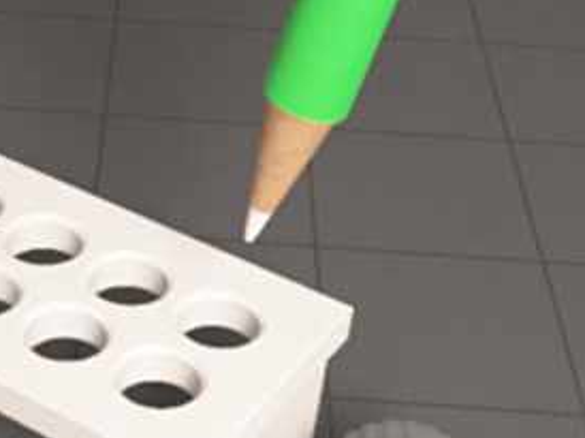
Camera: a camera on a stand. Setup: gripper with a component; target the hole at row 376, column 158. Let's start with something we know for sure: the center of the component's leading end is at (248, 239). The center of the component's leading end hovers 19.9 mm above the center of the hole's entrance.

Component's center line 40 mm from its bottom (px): (326, 47)
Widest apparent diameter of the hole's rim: 86 px
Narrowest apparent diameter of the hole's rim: 57 px
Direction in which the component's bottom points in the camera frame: [-0.25, 0.72, 0.65]
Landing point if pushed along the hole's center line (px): (237, 323)
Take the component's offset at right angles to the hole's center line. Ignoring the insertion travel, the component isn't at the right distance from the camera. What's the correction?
Bring it closer to the camera.
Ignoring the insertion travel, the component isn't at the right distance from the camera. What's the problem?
It's too far from the camera.
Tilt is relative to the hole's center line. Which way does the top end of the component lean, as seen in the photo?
Right
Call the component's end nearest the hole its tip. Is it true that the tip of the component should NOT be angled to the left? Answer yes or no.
yes
